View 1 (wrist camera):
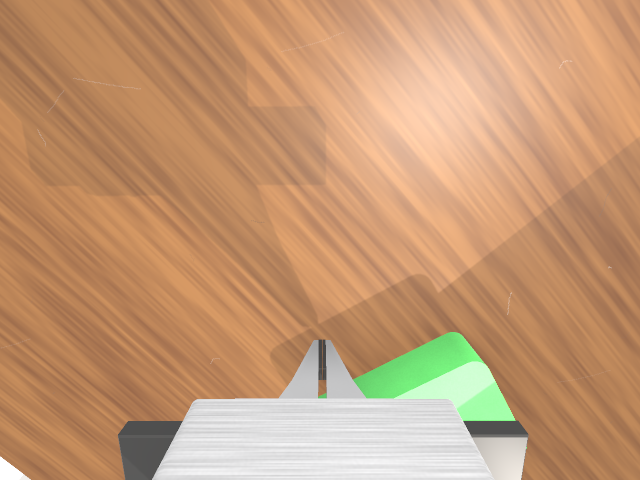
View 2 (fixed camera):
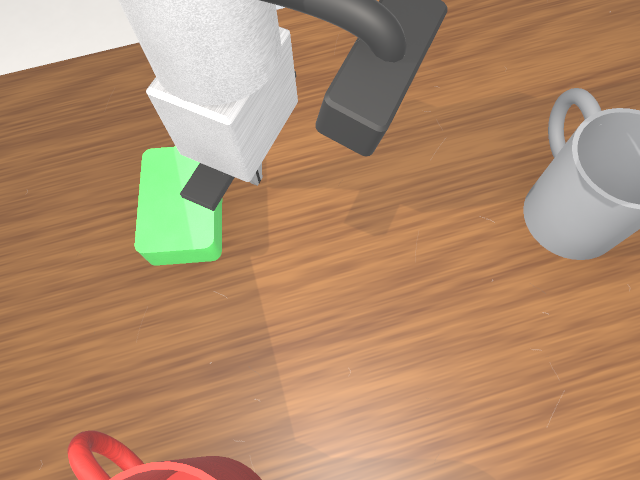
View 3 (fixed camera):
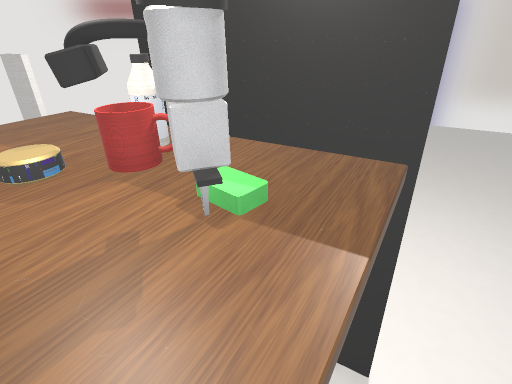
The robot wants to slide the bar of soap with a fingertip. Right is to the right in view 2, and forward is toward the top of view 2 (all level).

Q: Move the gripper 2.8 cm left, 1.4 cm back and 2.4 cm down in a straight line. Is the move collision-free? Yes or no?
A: No
